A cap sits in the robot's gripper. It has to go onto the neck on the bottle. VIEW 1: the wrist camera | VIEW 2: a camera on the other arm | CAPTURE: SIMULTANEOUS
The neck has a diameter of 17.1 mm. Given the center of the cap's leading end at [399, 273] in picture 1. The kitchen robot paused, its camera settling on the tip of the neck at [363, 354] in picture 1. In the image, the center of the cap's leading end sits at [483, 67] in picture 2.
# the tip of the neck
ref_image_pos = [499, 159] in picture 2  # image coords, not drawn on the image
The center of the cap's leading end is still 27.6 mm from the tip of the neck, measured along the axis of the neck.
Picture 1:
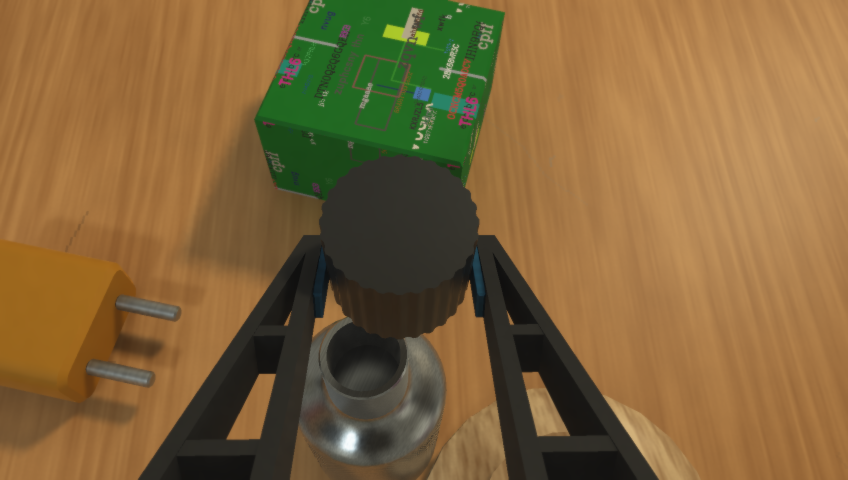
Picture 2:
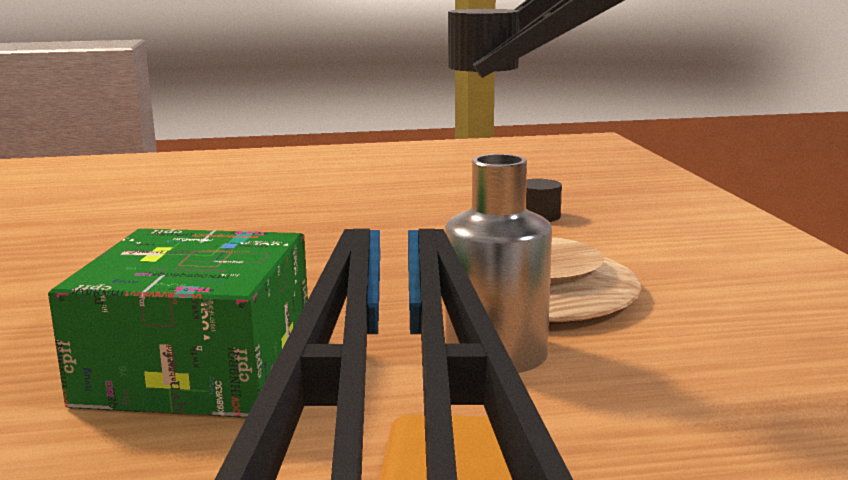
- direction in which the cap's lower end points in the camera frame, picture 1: [-0.03, 0.46, 0.89]
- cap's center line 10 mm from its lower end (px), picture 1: [399, 244]
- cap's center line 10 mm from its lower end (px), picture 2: [483, 34]
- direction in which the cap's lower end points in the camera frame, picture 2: [0.01, 0.95, 0.31]
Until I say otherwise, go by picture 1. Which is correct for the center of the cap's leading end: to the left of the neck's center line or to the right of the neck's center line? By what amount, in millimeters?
7.1 mm right
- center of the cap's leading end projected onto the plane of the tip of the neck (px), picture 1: [399, 334]
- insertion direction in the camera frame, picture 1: [-0.03, 0.46, 0.89]
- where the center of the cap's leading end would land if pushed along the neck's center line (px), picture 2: [482, 155]
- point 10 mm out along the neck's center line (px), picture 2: [500, 127]
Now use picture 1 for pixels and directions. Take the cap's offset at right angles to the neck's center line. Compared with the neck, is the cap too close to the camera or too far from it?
Too far
